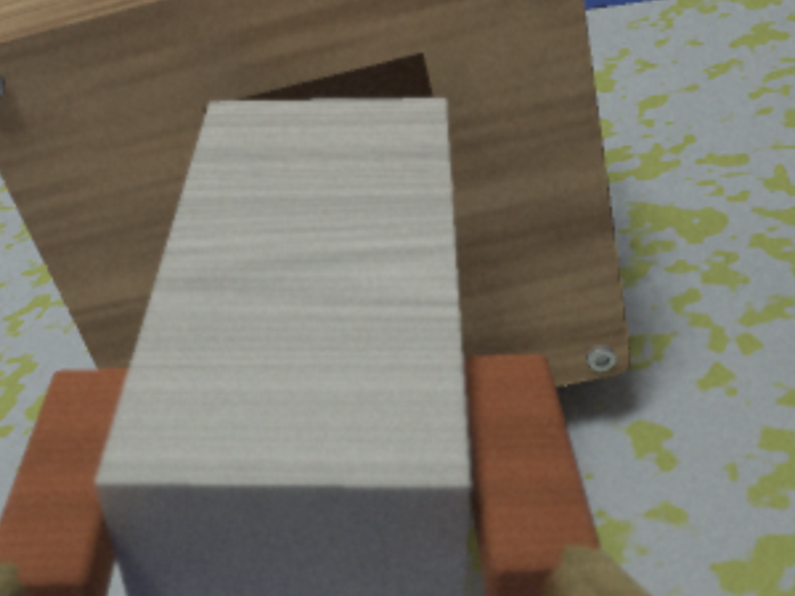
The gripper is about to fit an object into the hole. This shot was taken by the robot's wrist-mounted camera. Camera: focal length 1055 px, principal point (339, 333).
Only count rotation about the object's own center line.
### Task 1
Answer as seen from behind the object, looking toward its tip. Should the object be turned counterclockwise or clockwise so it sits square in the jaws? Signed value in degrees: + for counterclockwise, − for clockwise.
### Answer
0
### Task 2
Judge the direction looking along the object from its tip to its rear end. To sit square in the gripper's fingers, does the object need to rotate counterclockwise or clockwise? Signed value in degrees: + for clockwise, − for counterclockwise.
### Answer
0
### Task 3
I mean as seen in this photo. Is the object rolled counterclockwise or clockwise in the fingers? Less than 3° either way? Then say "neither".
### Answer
neither
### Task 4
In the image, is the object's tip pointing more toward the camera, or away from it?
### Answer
Away
